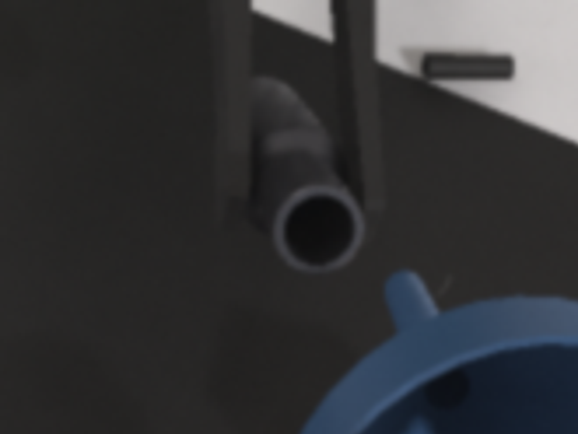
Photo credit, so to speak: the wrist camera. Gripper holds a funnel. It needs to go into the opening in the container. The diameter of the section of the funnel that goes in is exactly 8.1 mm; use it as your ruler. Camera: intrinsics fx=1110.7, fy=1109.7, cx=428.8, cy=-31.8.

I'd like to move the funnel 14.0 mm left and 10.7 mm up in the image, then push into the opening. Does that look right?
No. Tilt the funnel's rear end 4 degrees right and 3 degrees up in the image, pivoting on its leading end. Then make that move, and slide it straight in.
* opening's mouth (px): (319, 230)
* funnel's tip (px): (403, 289)
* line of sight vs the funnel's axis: 25 degrees
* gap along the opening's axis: 2.4 mm
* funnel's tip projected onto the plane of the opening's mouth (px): (400, 284)
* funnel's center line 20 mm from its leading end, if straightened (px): (433, 333)
